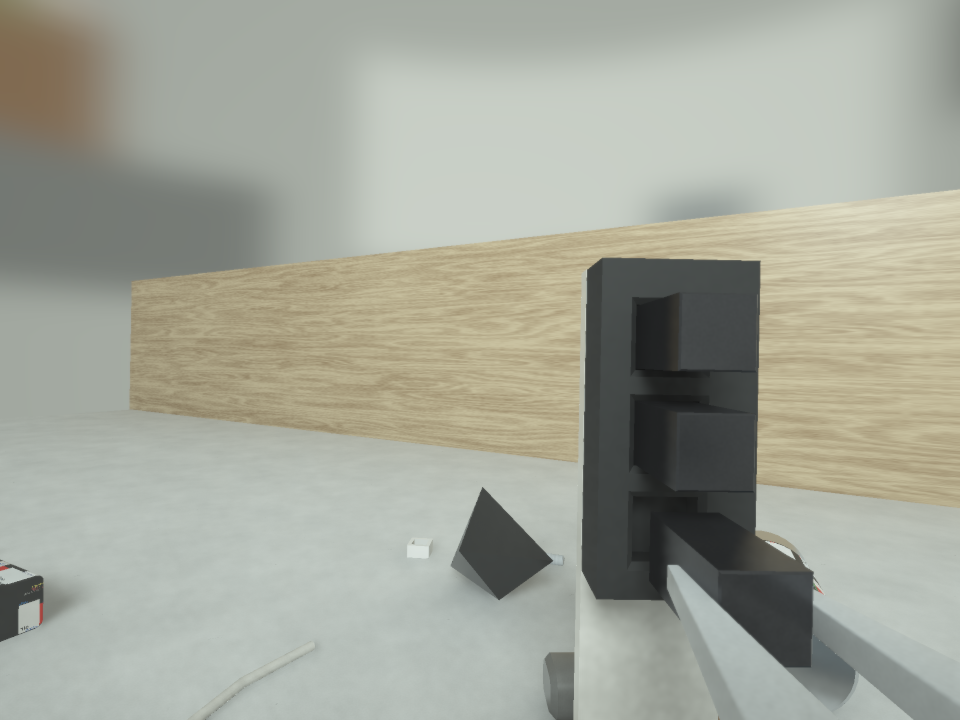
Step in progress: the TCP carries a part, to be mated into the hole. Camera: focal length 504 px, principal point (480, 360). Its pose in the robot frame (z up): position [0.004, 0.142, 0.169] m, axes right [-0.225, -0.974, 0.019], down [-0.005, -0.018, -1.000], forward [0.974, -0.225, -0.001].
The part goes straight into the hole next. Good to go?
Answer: Yes. It's lined up and straight, so guide it straight in.
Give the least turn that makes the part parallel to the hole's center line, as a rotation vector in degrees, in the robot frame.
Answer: [0, 0, 0]
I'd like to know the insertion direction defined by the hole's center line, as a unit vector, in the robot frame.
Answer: [0.98, -0.21, 0.00]
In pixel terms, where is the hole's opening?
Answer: (667, 531)
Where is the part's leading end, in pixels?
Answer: (683, 546)
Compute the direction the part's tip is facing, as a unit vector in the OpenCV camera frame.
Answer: [-0.01, 0.00, 1.00]
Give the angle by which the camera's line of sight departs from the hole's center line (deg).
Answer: 27.2
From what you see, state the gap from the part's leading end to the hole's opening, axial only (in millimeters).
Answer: 12
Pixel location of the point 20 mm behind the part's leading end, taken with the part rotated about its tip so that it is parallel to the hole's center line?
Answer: (718, 577)
